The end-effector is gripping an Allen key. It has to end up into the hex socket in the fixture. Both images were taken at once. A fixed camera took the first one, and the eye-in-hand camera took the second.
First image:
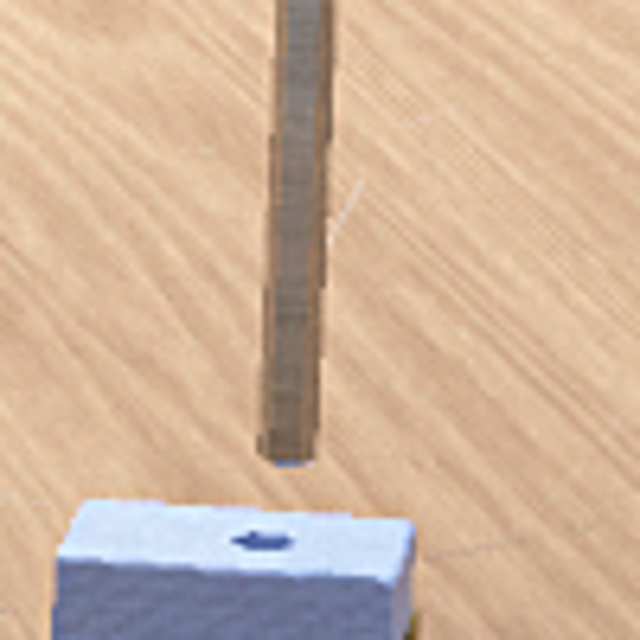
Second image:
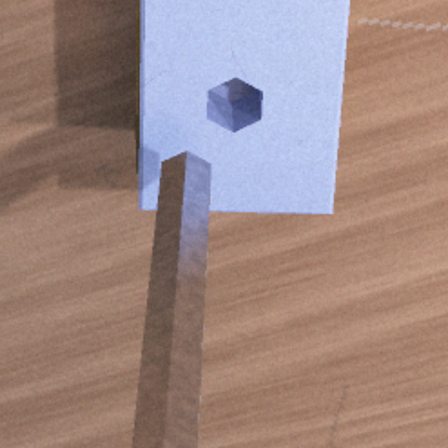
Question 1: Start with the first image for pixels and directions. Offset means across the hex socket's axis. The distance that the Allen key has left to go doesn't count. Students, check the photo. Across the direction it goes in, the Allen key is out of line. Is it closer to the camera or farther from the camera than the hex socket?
Closer
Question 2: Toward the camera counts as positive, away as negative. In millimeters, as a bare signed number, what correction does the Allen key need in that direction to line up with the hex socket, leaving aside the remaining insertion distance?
-4.3
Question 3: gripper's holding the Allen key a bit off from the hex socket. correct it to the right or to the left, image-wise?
to the left
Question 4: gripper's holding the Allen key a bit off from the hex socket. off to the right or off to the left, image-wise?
to the right
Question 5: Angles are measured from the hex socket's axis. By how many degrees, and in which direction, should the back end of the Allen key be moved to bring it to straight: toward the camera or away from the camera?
2°, away from the camera
